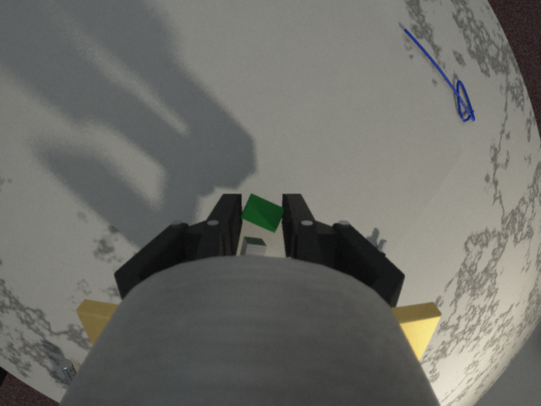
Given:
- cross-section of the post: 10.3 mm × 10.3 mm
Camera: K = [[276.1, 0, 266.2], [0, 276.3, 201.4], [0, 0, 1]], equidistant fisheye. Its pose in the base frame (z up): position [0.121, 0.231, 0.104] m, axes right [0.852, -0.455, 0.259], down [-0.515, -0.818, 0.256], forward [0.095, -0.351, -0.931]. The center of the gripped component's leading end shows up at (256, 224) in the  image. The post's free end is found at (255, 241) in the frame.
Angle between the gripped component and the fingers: 111°
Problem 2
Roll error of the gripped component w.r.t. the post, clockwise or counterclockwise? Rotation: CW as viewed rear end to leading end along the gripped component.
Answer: Clockwise
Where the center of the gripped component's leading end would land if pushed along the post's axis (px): (254, 235)
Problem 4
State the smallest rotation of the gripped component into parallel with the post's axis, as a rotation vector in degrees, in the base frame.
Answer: [8, -7, 15]
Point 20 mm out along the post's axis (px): (263, 204)
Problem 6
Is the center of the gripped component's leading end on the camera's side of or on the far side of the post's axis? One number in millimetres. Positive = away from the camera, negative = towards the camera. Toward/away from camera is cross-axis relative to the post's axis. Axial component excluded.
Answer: 9
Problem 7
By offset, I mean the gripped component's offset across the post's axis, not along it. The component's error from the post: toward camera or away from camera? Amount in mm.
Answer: Away from camera, 9 mm.
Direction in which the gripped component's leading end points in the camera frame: [-0.41, 0.91, -0.06]
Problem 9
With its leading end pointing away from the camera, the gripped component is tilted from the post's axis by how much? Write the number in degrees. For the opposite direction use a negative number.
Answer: -15
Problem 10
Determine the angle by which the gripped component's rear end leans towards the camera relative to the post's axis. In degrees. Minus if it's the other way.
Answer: -15
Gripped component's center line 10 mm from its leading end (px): (264, 207)
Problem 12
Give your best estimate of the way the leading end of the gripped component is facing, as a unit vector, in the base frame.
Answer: [-0.82, -0.54, 0.18]
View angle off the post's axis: 70°
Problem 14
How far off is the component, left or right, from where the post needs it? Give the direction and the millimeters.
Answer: 1 mm left
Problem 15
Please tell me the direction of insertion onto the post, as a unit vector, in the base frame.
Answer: [-0.66, -0.75, 0.00]
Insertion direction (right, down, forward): [-0.23, 0.95, 0.20]
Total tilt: 18°
